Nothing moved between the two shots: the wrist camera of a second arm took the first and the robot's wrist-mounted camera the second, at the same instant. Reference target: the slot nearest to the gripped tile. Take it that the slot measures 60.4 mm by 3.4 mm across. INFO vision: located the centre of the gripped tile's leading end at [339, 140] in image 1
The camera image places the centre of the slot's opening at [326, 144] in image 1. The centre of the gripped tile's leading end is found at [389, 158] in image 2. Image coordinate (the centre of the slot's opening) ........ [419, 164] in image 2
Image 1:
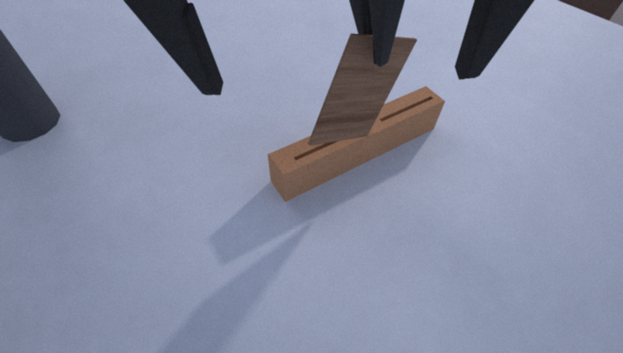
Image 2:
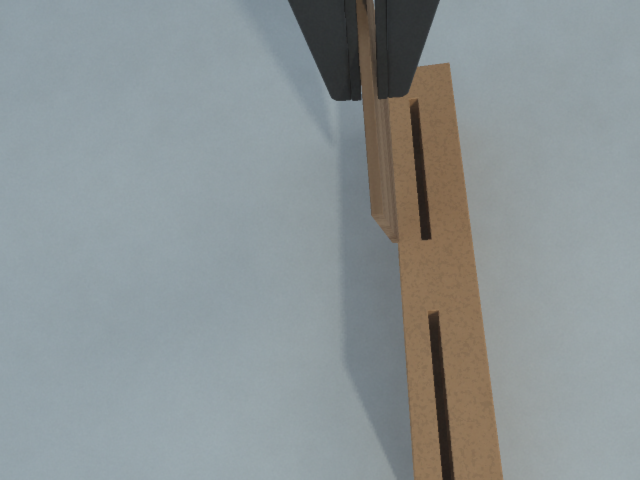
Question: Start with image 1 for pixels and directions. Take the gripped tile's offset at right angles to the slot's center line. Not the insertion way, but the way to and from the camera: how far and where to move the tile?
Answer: 6 mm farther from the camera
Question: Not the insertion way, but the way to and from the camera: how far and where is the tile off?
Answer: 6 mm too close to the camera
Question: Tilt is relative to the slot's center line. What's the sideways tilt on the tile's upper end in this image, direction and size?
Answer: Right, 15°
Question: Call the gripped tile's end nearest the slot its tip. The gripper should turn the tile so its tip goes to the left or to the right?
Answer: So the tip goes to the right.
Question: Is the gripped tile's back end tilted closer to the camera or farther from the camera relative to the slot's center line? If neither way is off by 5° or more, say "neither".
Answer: Farther
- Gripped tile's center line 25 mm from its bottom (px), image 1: [351, 113]
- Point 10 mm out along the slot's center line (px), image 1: [327, 135]
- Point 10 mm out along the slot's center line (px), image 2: [418, 150]
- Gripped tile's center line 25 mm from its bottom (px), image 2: [384, 140]
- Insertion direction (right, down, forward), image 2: [0.17, 0.40, 0.90]
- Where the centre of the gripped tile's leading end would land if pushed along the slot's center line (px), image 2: [391, 176]
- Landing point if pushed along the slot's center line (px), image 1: [337, 150]
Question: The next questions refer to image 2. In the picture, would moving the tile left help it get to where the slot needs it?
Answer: No
